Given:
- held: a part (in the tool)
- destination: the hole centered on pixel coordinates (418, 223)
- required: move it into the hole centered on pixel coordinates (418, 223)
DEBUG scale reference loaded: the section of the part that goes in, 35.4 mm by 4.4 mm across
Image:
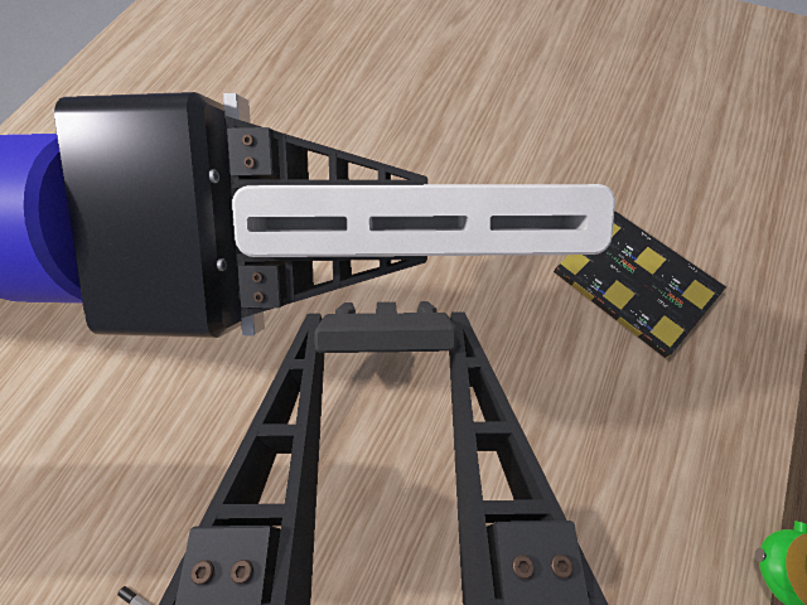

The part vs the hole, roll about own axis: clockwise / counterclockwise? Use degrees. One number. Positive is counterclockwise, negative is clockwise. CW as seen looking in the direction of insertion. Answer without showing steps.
0
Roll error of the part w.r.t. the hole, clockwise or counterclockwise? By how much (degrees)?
0°
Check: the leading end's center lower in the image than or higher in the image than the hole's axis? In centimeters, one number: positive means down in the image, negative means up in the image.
3.1
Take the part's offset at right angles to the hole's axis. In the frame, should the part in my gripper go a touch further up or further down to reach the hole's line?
up
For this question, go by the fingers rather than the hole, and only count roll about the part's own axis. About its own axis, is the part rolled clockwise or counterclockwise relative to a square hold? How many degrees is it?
0°
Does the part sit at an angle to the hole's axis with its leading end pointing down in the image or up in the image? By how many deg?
1° down
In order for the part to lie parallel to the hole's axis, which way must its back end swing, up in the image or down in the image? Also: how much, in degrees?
1° down
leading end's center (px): (386, 307)
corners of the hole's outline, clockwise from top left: (368, 216), (468, 215), (468, 230), (369, 231)
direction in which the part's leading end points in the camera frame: [-0.04, -0.19, 0.98]
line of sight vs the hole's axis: 4°
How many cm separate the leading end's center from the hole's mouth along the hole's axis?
Unclear from nearly end-on: probably 0 to 0.8 cm. A side view would help.
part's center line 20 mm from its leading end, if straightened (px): (385, 320)
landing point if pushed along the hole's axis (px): (386, 305)
